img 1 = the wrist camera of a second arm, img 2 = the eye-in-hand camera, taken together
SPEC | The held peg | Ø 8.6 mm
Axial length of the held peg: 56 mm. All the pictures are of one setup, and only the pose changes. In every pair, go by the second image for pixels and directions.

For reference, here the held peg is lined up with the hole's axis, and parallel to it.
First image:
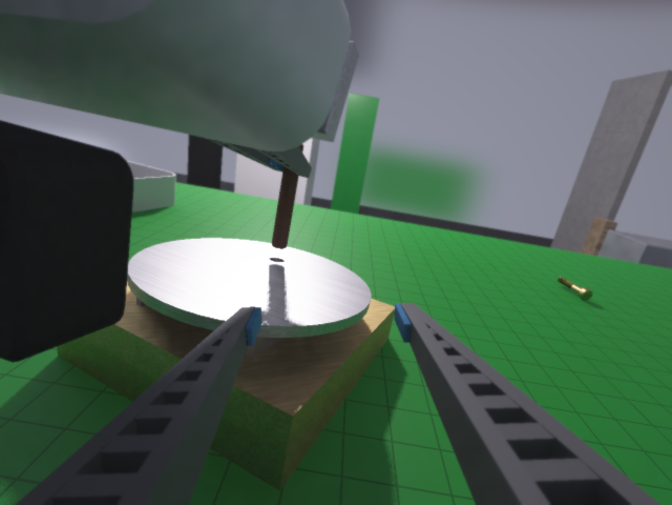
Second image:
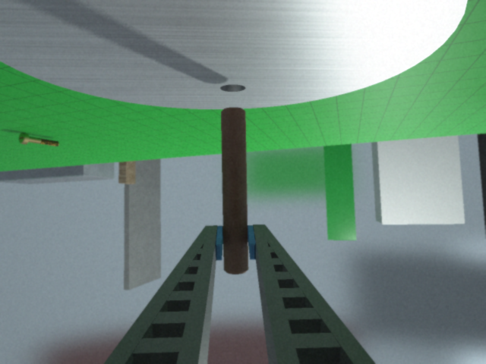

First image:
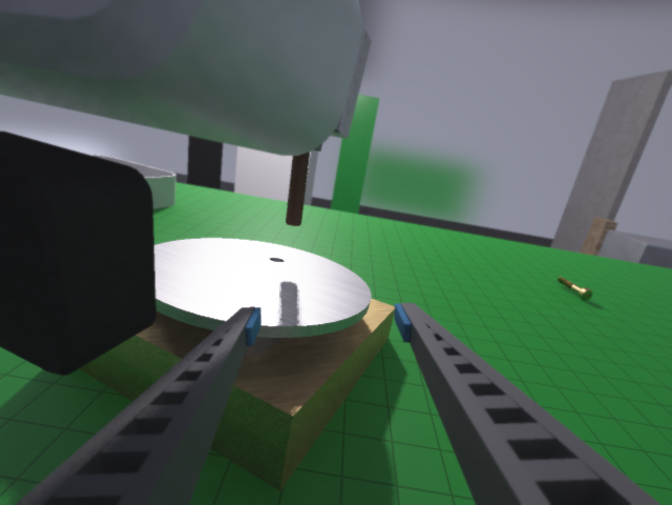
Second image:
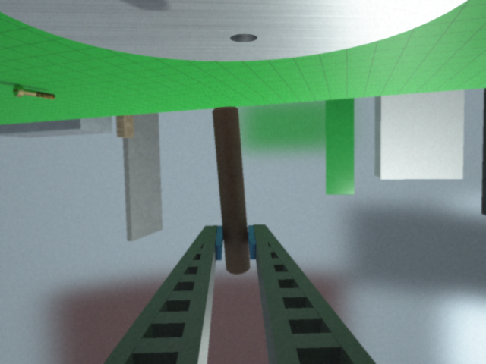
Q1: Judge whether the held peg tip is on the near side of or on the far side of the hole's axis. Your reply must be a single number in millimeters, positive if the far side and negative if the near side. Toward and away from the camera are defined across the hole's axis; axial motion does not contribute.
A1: 0

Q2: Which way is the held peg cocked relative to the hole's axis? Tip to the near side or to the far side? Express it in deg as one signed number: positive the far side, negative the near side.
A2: 0
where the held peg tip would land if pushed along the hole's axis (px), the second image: (223, 38)

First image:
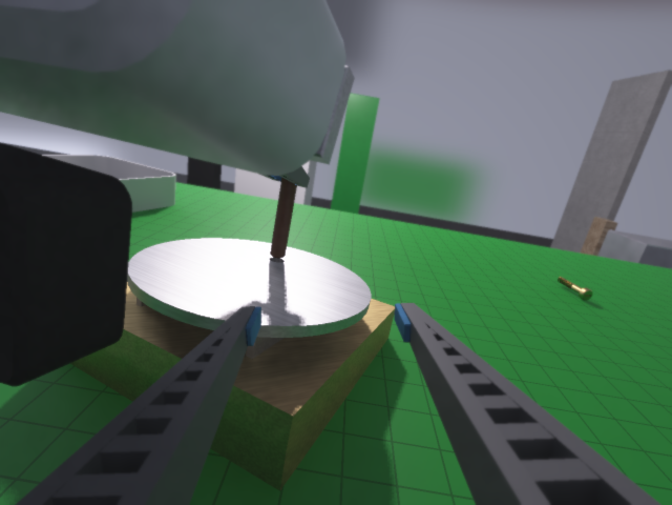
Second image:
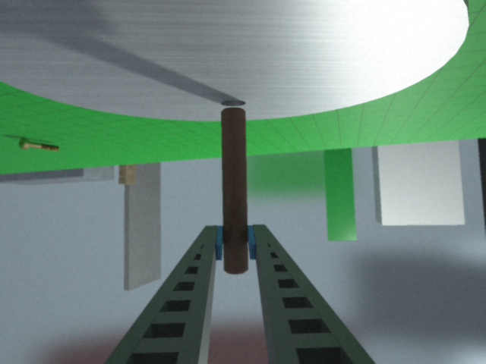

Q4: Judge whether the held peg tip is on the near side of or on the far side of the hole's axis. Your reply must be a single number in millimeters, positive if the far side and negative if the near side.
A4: 0

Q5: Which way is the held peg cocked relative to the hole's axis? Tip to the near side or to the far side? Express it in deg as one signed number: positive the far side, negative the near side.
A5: 0
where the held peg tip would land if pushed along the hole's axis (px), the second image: (233, 103)
